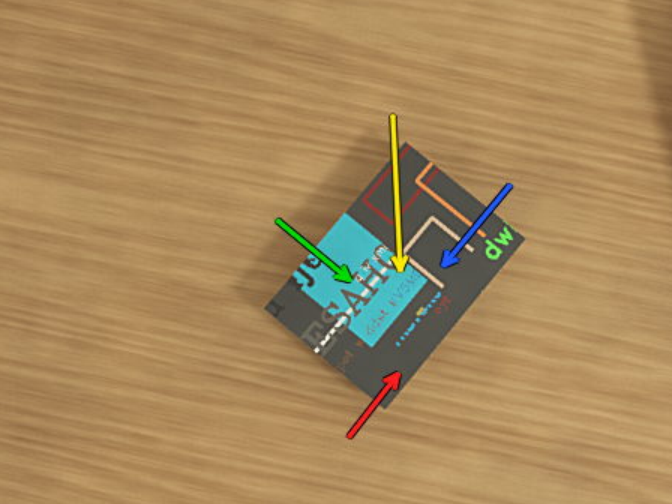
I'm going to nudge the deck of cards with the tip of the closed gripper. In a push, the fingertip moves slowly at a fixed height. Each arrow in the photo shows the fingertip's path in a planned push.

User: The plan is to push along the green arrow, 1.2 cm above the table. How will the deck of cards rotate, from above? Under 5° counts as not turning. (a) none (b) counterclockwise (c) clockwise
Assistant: b
